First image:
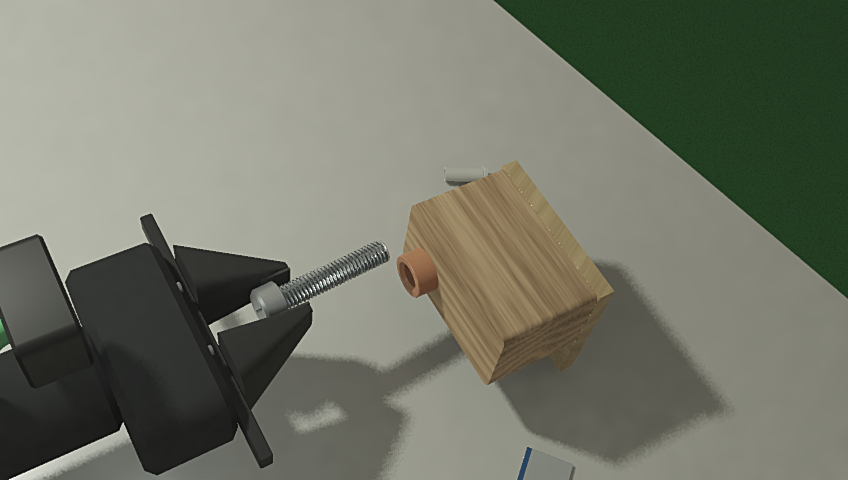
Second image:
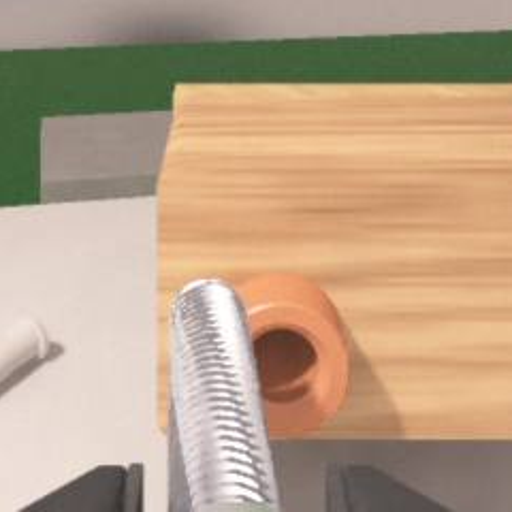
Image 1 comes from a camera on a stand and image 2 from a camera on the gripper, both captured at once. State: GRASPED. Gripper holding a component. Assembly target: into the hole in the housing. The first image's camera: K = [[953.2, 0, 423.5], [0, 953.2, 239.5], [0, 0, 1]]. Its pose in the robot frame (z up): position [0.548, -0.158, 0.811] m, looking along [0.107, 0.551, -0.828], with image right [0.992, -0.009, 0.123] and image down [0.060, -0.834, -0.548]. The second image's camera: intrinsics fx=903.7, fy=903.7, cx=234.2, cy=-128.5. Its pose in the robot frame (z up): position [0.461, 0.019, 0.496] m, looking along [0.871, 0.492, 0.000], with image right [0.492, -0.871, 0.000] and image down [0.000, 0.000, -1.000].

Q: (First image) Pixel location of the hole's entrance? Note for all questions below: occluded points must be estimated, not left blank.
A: [407, 277]

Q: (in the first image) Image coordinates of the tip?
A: [383, 250]

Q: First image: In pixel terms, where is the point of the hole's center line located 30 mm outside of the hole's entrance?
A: [352, 300]

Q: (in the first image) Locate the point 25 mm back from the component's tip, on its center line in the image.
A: [338, 271]

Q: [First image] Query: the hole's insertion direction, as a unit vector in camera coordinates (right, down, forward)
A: [0.86, -0.36, 0.36]

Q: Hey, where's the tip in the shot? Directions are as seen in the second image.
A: [207, 316]

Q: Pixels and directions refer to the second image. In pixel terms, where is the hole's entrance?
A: [282, 372]

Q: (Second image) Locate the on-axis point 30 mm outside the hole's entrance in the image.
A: [294, 501]

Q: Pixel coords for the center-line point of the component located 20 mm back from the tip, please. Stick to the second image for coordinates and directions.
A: [213, 387]

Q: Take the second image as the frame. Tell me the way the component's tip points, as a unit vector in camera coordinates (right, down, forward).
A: [-0.07, 0.03, 1.00]

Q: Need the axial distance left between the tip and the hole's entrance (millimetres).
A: 8.2

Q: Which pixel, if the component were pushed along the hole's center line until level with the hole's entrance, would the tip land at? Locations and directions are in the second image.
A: [208, 291]

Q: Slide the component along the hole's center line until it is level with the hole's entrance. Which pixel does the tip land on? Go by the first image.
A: [398, 244]

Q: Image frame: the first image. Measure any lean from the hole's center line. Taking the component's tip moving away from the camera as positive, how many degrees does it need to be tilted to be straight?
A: -3°

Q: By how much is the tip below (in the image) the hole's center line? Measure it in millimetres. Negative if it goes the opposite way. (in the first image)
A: -16.4

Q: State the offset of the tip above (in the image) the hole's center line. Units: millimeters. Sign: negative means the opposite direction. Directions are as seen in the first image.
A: 16.4

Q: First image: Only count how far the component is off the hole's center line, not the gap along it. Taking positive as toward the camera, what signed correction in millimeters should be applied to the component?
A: -6.4 mm

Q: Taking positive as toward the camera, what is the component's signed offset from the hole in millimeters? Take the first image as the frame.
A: +6.4 mm

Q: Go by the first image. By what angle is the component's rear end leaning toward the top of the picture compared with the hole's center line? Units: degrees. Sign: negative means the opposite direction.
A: -3

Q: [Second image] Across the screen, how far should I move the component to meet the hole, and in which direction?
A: 11.5 mm to the right
